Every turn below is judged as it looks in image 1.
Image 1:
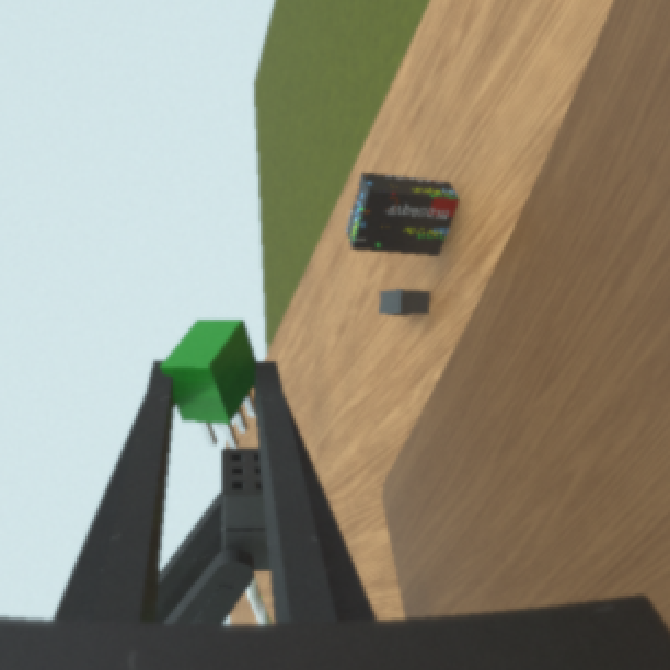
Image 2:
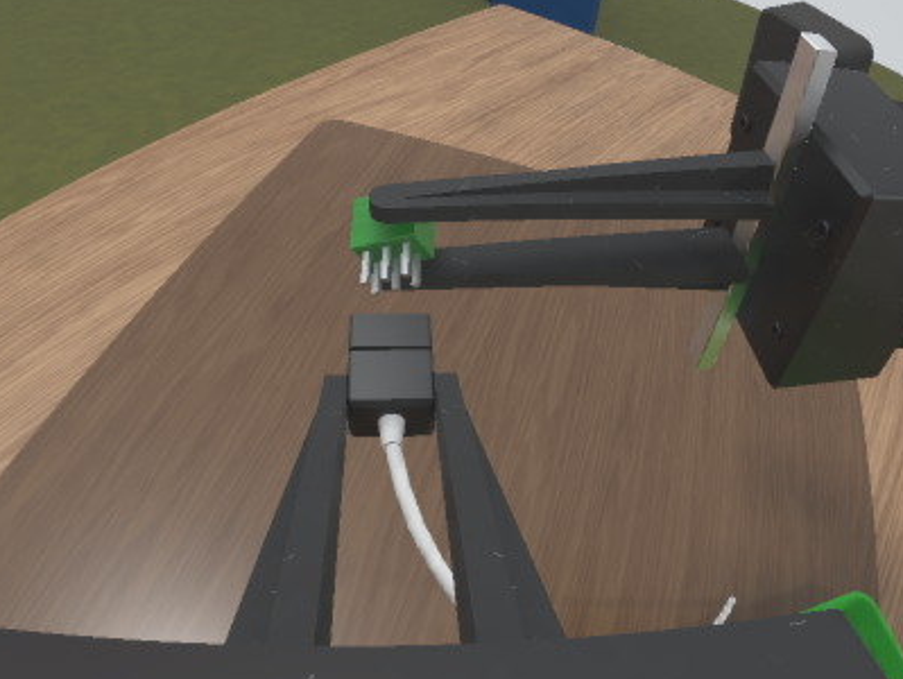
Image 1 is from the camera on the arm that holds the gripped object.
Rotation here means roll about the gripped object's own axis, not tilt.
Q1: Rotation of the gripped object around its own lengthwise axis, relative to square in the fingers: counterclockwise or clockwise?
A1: Clockwise
